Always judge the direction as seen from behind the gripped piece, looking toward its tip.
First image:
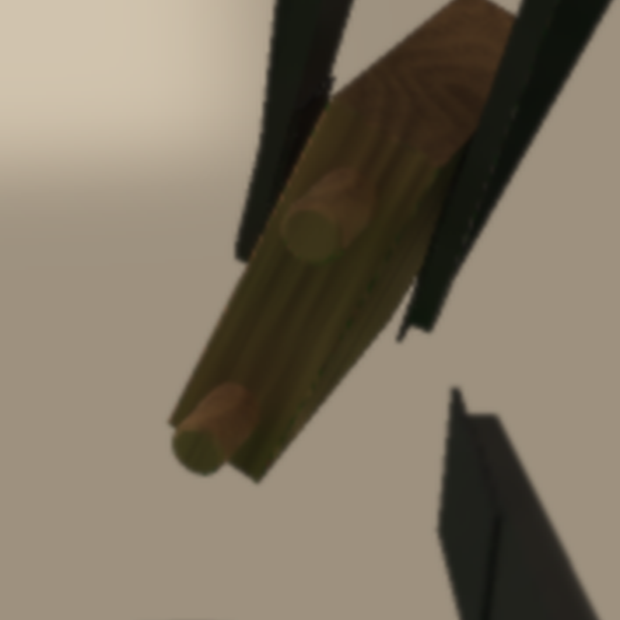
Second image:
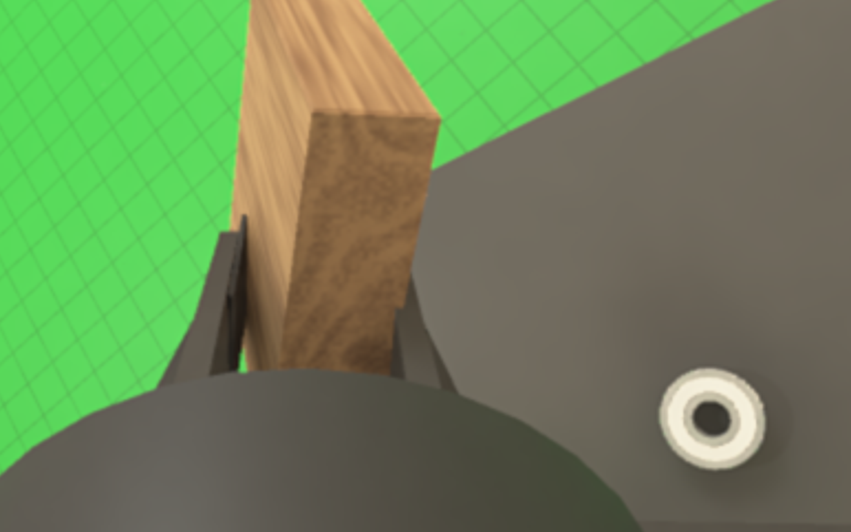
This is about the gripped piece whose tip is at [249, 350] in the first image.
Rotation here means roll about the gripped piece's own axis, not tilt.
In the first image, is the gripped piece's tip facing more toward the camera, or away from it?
Toward

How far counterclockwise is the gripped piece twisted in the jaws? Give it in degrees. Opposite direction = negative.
11
